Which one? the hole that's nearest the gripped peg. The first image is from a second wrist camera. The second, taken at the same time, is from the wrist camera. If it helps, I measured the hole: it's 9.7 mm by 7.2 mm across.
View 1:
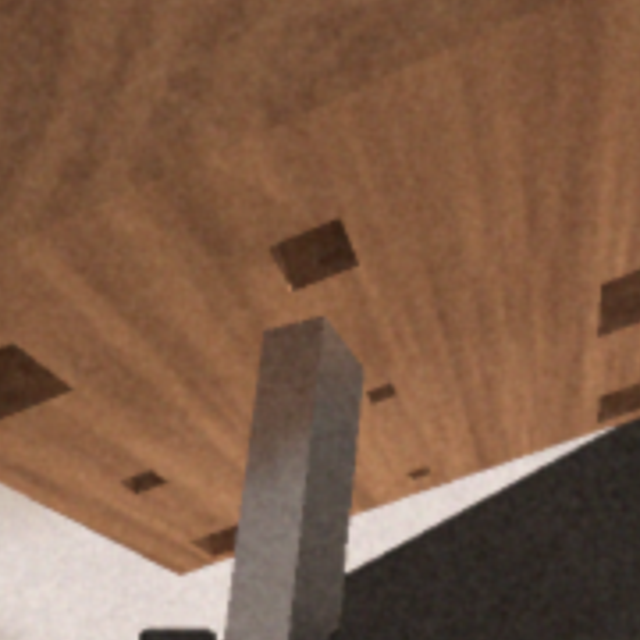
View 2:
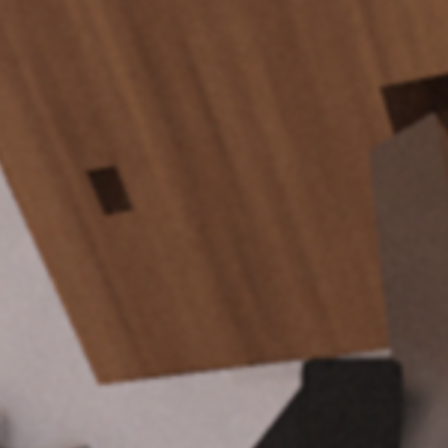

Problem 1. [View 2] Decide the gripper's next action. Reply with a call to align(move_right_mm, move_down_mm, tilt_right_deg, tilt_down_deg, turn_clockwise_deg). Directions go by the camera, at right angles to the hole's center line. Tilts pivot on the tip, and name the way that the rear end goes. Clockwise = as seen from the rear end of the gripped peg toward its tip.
align(-2.5, 0.1, -21, -8, 13)
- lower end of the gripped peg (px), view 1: [315, 350]
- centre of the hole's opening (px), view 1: [315, 256]
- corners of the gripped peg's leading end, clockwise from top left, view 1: [263, 330], [324, 315], [364, 368], [306, 381]
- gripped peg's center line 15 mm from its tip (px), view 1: [299, 491]
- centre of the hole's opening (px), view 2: [430, 130]
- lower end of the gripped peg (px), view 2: [428, 171]
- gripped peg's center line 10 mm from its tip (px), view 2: [438, 236]
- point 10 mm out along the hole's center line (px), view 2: [396, 172]
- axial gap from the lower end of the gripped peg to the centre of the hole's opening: 9 mm
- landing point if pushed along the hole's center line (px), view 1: [289, 263]
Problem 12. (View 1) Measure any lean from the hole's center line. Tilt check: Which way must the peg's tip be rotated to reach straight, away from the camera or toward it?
The tip must be rotated 12° toward the camera.
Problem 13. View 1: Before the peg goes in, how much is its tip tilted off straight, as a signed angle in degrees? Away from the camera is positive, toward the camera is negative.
+12°
